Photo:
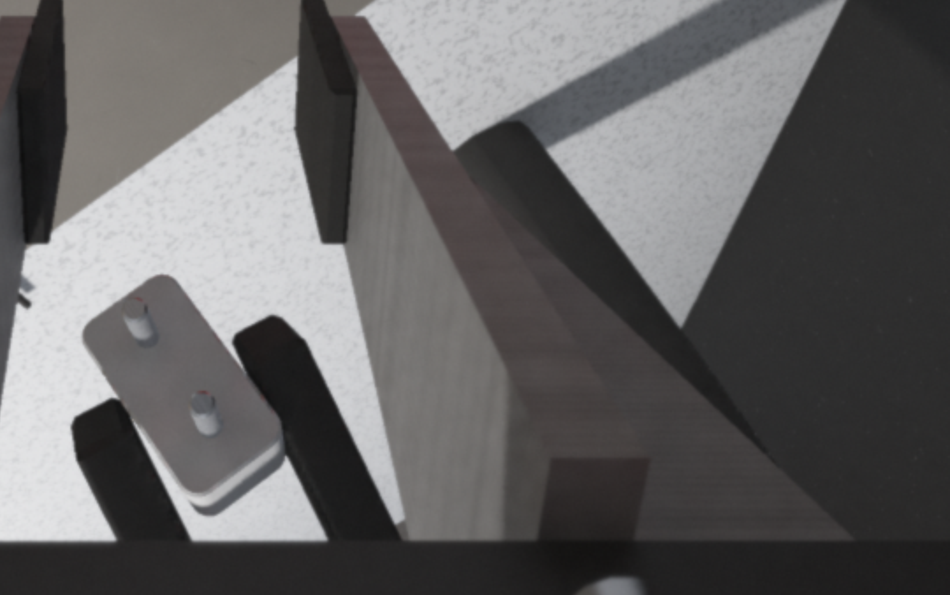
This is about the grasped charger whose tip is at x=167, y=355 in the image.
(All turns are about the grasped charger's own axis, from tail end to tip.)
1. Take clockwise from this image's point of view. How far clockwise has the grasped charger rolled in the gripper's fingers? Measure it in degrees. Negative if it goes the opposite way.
-9
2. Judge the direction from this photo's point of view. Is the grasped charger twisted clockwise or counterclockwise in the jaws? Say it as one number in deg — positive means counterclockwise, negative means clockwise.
9
